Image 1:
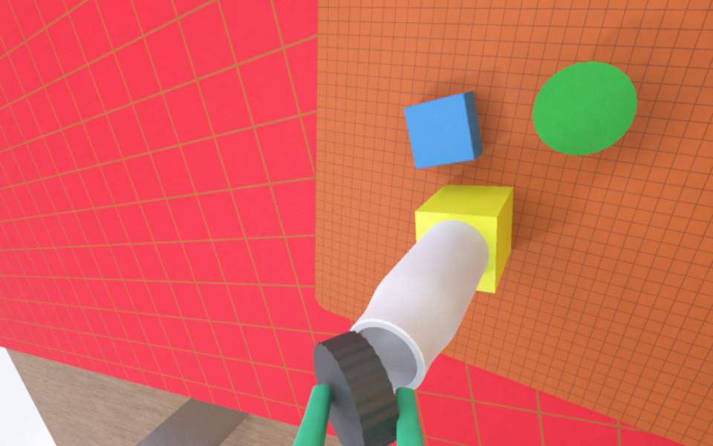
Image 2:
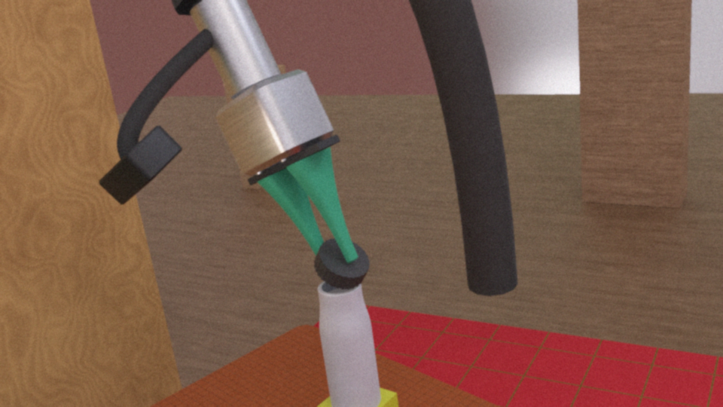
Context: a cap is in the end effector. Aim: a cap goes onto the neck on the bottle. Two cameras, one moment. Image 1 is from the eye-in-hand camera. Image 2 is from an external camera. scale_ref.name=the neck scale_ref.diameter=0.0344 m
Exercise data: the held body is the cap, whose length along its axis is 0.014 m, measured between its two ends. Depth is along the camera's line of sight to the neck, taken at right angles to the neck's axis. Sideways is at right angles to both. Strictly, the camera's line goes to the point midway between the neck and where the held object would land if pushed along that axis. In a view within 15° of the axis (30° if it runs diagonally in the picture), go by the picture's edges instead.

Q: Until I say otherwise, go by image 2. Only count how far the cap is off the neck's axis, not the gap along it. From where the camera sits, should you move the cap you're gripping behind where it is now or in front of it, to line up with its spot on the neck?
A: In front
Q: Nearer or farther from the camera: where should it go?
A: nearer
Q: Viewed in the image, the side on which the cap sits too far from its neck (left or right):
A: Right
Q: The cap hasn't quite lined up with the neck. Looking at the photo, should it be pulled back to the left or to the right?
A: It should be pulled back to the left.
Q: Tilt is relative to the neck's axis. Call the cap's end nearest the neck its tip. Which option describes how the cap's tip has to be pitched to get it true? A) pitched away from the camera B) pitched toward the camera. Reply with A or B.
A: B
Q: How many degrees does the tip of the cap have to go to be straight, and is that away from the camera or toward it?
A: 25°, toward the camera
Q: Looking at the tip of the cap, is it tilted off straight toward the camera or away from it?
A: Away
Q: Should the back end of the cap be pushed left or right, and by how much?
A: Left, 24°
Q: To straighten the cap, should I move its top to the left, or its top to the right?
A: Top to the left
